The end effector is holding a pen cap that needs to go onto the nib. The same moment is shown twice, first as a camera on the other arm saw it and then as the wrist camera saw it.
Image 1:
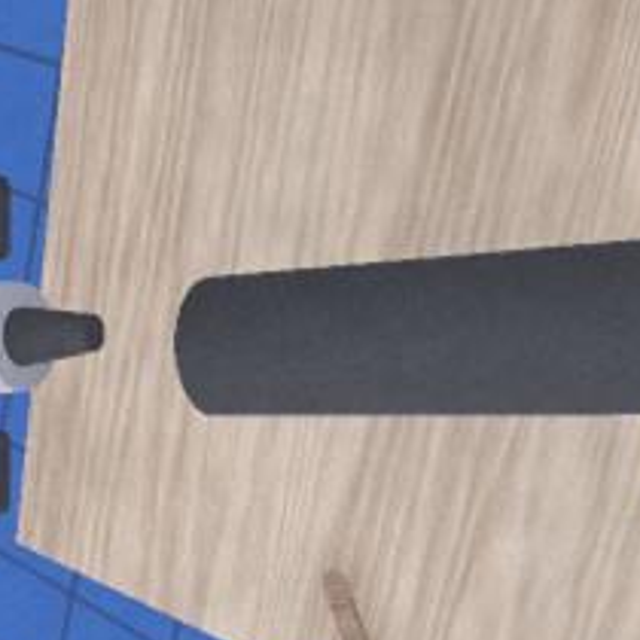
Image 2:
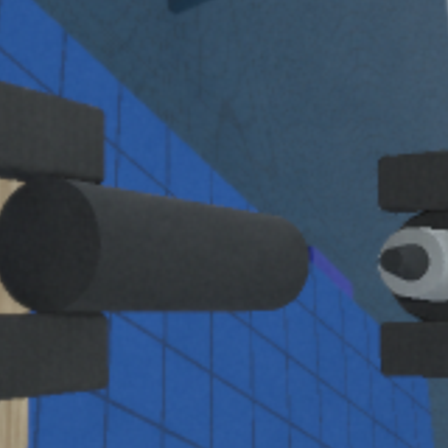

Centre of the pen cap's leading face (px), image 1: (210, 346)
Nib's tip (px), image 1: (94, 332)
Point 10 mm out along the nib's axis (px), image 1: (180, 328)
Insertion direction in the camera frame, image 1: [-0.82, 0.00, 0.57]
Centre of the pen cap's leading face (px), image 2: (267, 263)
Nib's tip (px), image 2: (390, 260)
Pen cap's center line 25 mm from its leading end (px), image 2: (188, 256)
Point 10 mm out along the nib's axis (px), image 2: (366, 257)
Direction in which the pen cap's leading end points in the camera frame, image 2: [0.46, -0.02, 0.89]
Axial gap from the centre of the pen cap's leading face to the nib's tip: 0.06 cm
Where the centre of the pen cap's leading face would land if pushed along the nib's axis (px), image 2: (268, 263)
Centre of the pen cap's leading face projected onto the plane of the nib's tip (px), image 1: (206, 347)
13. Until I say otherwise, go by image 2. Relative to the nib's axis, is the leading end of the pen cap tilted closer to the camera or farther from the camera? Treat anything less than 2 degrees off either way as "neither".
neither
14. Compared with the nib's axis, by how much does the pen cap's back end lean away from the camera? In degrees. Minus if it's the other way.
-1
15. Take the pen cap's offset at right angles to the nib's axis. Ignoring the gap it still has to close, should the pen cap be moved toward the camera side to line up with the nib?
Yes
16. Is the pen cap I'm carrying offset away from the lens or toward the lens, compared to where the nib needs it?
It's offset away from the lens.
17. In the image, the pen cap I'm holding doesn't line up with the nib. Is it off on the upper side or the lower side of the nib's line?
lower
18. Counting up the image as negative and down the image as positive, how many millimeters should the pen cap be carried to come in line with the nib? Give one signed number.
-2.3 mm
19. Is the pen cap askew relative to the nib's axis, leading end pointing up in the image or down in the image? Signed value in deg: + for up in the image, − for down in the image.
0
